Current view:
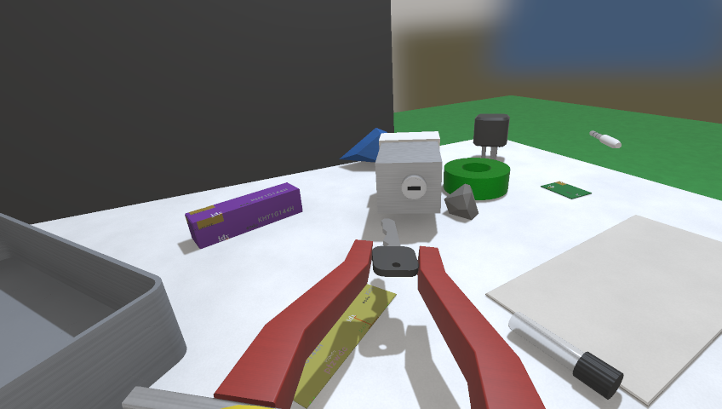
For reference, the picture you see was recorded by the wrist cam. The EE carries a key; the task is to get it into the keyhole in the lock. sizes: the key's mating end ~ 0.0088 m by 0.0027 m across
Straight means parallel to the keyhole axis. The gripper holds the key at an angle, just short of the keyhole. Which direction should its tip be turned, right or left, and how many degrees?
Right, 9.0 degrees

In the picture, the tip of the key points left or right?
left

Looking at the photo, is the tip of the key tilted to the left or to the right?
To the left.

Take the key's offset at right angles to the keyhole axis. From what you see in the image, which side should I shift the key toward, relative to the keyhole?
The right

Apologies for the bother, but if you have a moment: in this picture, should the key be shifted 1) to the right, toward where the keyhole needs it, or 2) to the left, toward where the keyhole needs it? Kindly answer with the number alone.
1

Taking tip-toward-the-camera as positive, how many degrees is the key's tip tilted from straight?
-1.8 degrees

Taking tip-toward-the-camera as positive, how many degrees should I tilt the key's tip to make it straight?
1.8 degrees

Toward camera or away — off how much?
4 mm away from the camera.
